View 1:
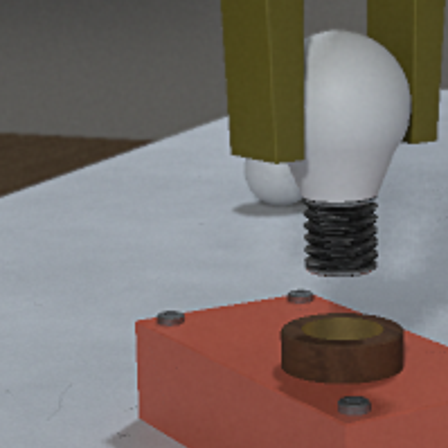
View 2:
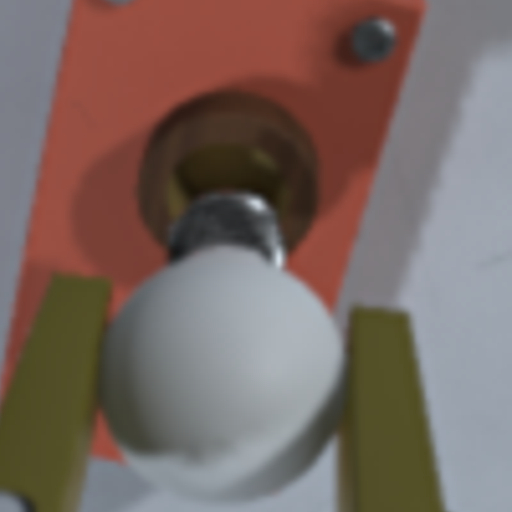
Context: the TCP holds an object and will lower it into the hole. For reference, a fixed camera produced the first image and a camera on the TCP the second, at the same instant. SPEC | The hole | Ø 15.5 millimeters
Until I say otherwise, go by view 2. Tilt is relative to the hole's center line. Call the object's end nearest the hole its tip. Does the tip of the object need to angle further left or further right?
Further right
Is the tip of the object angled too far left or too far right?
Too far left
